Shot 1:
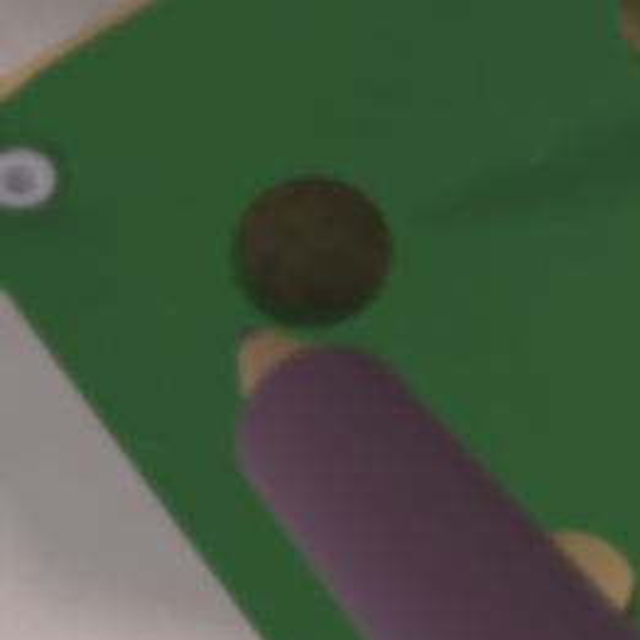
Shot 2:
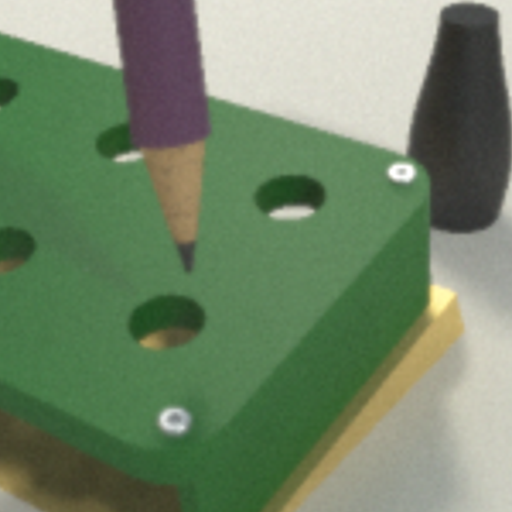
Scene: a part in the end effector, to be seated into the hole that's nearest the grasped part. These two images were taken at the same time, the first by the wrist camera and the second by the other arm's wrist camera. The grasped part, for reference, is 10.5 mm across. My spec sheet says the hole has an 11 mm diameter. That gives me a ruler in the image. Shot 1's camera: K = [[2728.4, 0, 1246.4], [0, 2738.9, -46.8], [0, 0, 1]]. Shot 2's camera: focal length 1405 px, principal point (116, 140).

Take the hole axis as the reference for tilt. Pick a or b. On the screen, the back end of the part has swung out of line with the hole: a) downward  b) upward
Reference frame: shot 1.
a
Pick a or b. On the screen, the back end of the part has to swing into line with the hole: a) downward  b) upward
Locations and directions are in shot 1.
b
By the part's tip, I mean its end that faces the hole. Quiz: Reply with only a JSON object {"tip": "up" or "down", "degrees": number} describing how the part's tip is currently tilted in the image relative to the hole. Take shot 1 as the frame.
{"tip": "up", "degrees": 6}
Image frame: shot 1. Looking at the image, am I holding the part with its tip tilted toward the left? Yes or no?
Yes
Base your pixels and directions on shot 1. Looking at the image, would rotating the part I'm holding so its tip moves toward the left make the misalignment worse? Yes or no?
Yes
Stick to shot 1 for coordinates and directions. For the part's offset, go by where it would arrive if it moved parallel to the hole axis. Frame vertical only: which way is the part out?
Toward the bottom
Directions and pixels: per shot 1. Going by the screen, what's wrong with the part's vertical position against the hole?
It's low
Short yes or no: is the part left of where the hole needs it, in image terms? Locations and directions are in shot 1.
Yes
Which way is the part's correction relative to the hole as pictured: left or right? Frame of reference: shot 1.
Right
